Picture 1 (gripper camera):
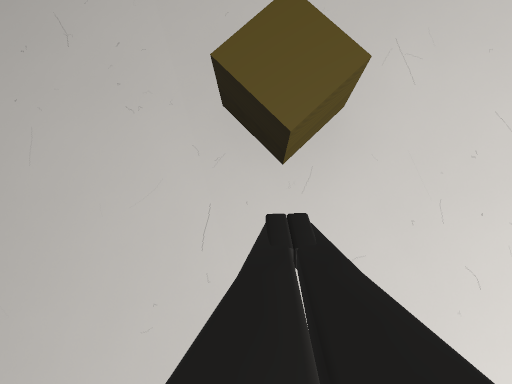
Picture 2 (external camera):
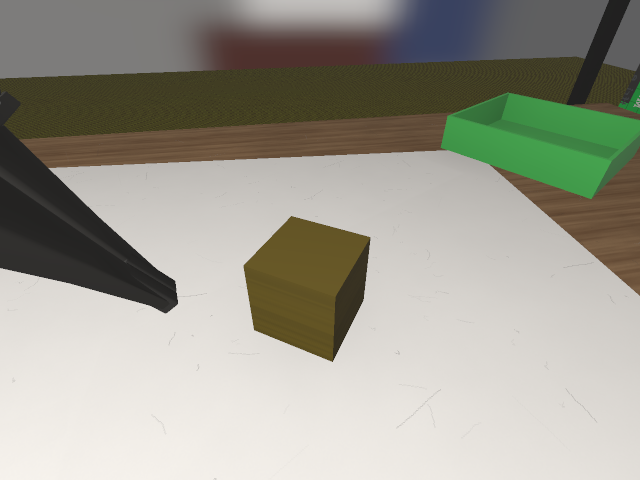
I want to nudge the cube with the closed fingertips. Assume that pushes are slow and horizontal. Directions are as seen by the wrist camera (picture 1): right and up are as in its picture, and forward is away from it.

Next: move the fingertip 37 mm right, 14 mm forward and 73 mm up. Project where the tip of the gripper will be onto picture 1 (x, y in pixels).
[375, 40]

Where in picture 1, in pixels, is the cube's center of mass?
[286, 84]

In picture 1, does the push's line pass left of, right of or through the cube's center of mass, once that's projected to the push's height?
Right of it

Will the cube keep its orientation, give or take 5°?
No.
